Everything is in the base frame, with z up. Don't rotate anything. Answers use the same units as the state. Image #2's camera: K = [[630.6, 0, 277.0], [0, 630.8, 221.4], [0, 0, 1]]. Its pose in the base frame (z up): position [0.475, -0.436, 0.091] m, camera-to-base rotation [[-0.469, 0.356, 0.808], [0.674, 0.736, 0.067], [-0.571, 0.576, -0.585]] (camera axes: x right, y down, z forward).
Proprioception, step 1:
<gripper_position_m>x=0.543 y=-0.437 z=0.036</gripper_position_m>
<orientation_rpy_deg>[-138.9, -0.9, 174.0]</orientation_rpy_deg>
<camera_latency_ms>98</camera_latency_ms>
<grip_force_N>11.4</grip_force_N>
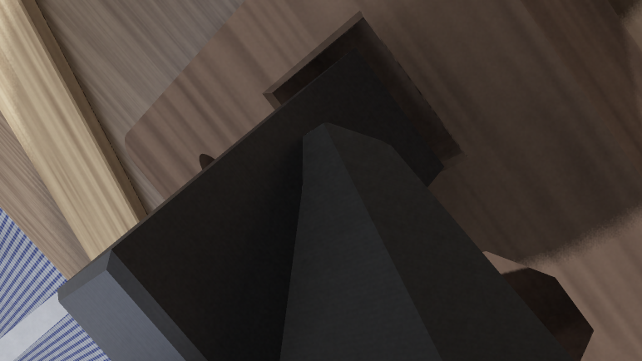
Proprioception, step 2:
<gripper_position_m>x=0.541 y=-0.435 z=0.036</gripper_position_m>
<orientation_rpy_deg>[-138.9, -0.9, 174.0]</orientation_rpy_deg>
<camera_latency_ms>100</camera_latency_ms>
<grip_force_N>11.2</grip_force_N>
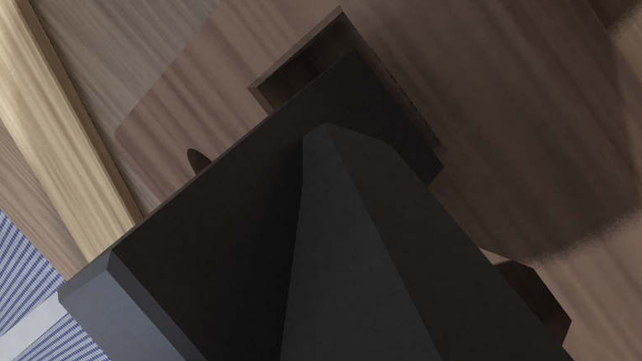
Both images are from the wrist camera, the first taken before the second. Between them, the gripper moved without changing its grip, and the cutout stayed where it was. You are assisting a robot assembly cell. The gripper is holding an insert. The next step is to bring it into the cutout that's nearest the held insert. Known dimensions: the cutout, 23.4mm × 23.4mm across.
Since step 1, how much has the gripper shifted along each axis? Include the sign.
x=-0.002 y=0.002 z=0.000
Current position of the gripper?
x=0.541 y=-0.435 z=0.036
